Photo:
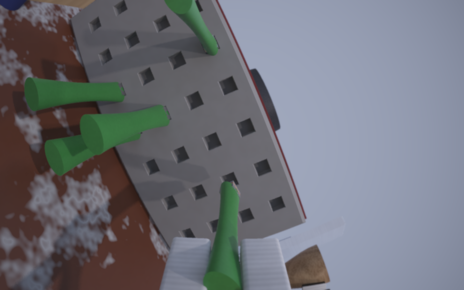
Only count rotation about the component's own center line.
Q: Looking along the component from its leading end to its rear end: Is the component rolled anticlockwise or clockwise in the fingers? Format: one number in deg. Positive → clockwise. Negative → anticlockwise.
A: +29.4
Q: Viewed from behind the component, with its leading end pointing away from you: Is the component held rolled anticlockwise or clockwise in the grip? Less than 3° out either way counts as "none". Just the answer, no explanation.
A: anticlockwise
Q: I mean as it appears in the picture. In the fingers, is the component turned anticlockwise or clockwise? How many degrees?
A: anticlockwise, 29.4°
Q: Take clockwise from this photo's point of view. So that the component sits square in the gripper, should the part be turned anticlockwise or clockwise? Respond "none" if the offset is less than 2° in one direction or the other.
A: clockwise
